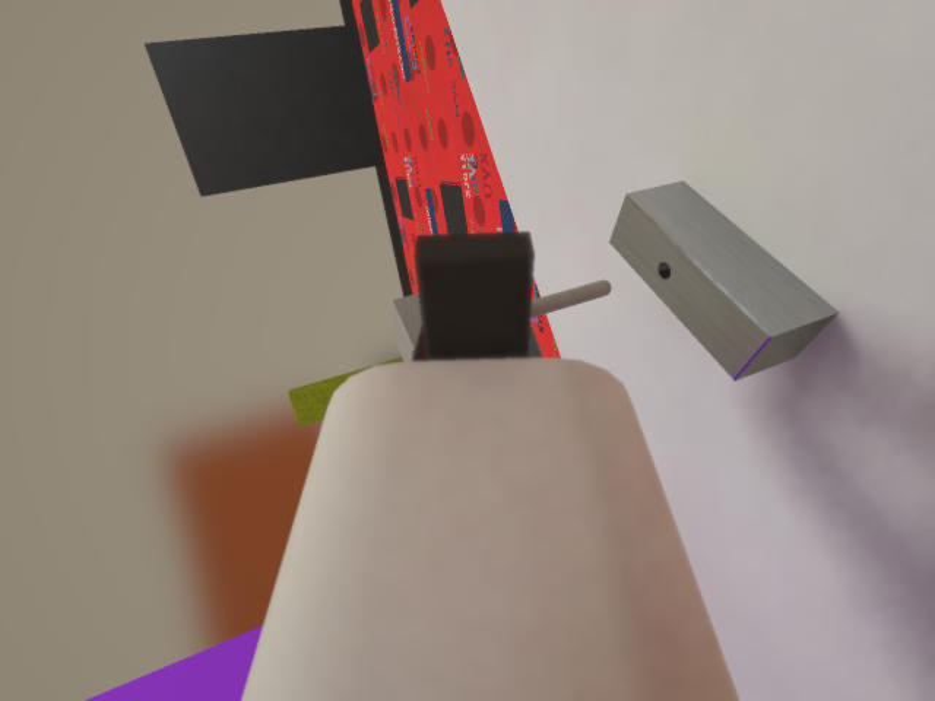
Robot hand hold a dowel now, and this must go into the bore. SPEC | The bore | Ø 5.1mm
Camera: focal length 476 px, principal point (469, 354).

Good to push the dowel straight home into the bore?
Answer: Yes. It's lined up and straight, so guide it straight in.
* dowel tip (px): (609, 286)
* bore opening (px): (664, 270)
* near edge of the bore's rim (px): (670, 269)
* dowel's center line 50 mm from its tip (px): (441, 335)
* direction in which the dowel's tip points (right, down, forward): [0.92, -0.28, 0.27]
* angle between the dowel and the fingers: 68°
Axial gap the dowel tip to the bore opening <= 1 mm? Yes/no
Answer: no
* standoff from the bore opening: 18.6 mm
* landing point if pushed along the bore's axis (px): (664, 270)
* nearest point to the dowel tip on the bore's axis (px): (610, 286)
